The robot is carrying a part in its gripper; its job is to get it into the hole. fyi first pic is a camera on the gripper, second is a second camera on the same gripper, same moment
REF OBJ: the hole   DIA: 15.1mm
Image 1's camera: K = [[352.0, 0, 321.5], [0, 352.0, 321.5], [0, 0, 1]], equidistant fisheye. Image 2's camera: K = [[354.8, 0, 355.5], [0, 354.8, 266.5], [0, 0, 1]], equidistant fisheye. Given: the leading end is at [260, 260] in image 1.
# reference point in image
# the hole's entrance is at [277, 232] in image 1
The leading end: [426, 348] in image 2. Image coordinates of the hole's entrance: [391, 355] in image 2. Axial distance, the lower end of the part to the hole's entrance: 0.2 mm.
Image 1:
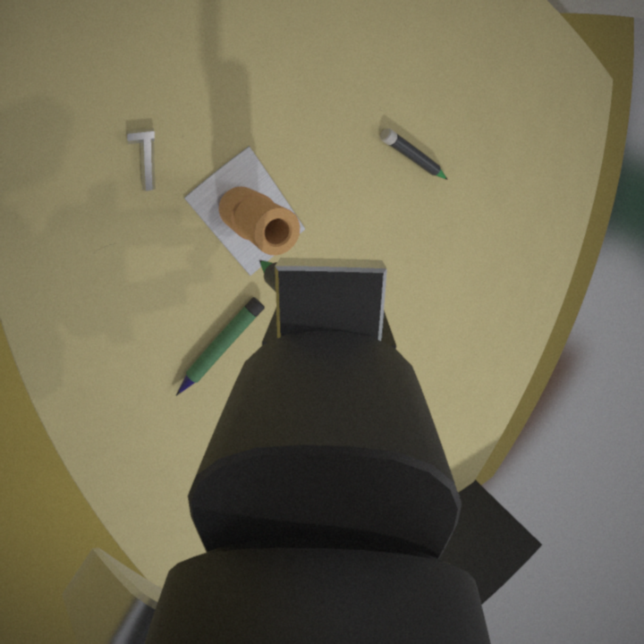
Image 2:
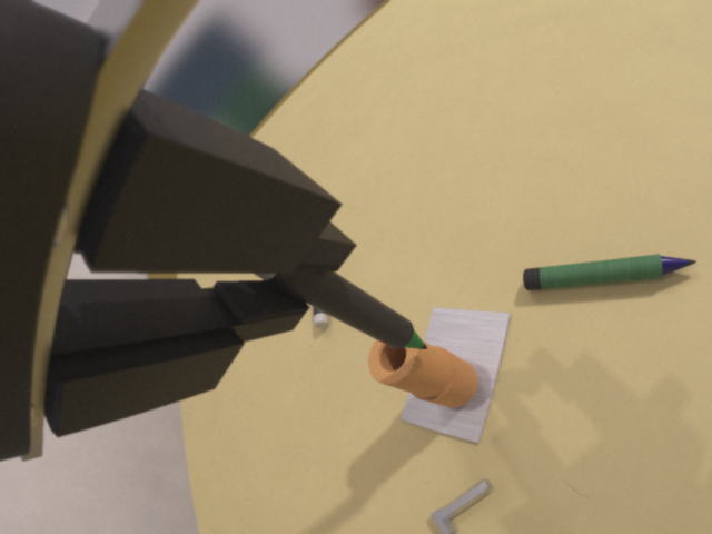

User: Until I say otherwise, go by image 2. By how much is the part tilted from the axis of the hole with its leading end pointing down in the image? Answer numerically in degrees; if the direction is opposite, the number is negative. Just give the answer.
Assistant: 0.4
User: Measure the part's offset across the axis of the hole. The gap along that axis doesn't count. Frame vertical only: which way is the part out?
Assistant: Toward the top
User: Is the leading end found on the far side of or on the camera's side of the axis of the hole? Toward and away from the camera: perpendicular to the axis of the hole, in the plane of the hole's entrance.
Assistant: camera's side
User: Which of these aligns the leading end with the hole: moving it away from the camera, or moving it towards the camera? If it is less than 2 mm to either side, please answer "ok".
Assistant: away
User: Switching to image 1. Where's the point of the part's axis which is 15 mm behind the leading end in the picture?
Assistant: [270, 269]
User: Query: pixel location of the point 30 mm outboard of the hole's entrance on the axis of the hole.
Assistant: [301, 247]
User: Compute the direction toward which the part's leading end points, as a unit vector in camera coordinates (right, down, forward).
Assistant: [-0.50, -0.46, 0.73]
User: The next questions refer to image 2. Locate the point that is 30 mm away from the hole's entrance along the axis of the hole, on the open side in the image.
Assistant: [351, 337]
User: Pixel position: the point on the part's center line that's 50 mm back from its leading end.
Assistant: [354, 307]
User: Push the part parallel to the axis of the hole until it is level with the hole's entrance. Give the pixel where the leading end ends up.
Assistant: [426, 348]
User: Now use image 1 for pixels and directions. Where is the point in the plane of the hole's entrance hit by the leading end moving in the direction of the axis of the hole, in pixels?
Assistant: [260, 260]
